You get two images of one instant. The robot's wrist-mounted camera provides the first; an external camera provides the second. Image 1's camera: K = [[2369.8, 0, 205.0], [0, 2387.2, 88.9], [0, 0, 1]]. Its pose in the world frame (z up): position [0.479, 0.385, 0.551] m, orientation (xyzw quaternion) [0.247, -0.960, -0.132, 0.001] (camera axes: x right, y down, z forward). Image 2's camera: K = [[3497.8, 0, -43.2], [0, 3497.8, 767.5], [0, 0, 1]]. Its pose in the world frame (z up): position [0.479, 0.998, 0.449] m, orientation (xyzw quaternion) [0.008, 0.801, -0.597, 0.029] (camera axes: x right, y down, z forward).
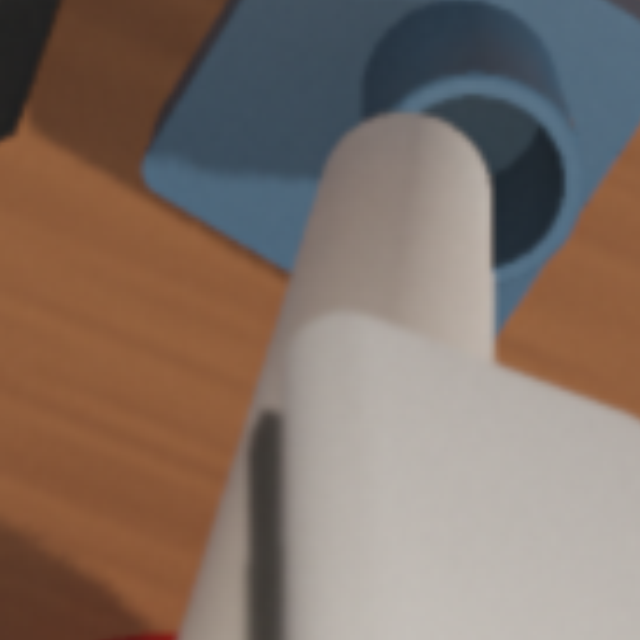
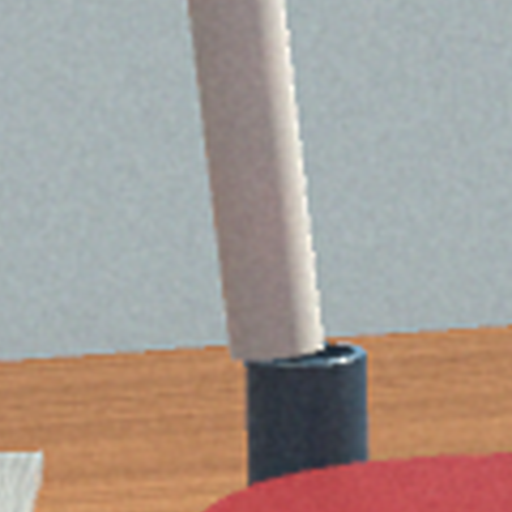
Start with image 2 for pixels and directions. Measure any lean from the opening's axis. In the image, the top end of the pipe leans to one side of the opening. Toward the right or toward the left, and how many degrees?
Toward the left, 5°

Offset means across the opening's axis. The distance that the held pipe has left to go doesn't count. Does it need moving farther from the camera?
Yes.

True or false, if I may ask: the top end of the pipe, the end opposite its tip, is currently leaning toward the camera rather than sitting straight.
False
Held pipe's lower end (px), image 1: (404, 197)
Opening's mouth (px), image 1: (473, 183)
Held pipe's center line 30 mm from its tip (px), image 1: (392, 282)
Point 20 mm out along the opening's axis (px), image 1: (484, 257)
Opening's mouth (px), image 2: (305, 352)
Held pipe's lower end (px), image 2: (276, 352)
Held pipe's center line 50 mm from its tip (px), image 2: (239, 39)
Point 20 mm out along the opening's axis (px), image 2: (301, 229)
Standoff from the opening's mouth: 0.9 mm
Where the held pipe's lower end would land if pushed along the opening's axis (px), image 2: (276, 358)
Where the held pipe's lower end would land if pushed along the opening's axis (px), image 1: (404, 194)
